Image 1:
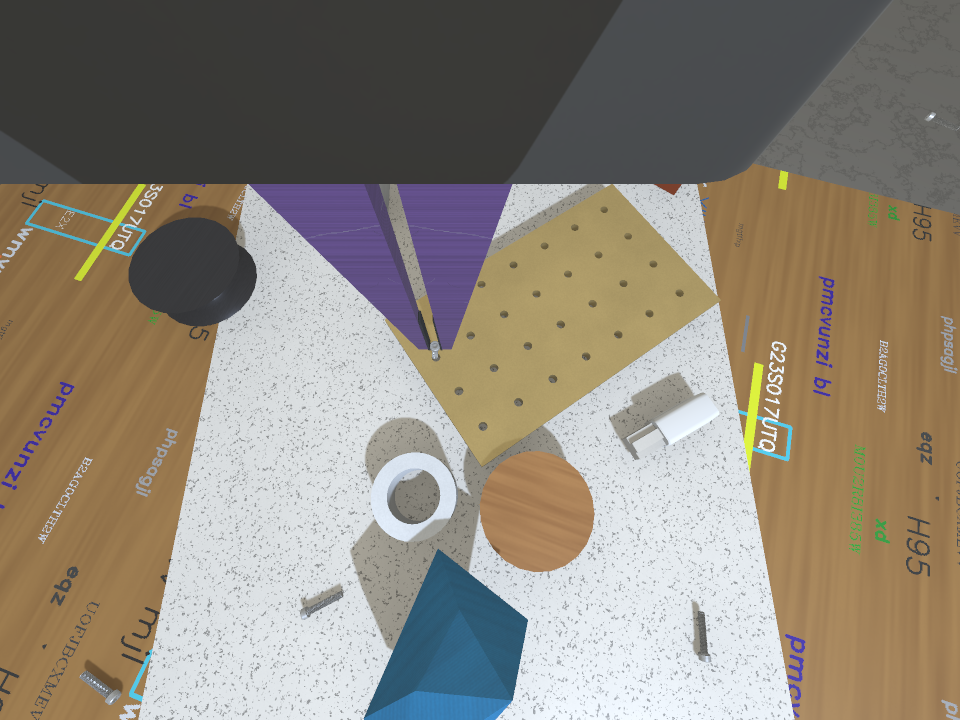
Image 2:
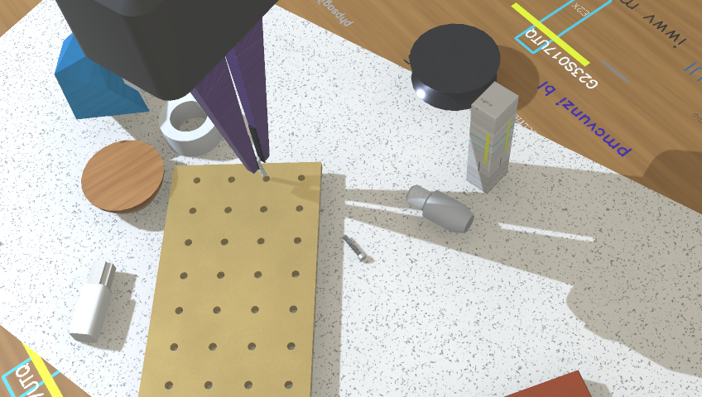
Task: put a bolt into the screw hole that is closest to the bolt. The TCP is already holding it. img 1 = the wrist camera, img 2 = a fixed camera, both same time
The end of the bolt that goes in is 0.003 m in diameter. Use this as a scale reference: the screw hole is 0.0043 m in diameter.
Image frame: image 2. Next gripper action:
Tilt the bolt's top 7 degrees to the right, pivoting on its tip. Shift the bolt 1 mm toward the viewer. Then slide it straight in.
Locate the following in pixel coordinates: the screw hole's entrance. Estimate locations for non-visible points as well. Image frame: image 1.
[436, 357]
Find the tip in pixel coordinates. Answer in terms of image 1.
[434, 356]
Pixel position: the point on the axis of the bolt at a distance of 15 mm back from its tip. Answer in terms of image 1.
[435, 347]
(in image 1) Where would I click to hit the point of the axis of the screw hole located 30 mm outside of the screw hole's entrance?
[428, 335]
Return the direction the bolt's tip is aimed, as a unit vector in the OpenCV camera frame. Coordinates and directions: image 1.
[-0.11, 0.23, 0.97]
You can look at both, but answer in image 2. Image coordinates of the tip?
[264, 174]
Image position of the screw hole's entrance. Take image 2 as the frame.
[266, 178]
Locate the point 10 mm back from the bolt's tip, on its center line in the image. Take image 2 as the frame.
[259, 166]
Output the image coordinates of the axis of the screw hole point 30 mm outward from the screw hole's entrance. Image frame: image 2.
[257, 150]
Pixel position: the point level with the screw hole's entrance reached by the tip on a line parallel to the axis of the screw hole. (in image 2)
[265, 177]
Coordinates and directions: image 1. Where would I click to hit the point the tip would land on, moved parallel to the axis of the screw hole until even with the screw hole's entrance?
[435, 358]
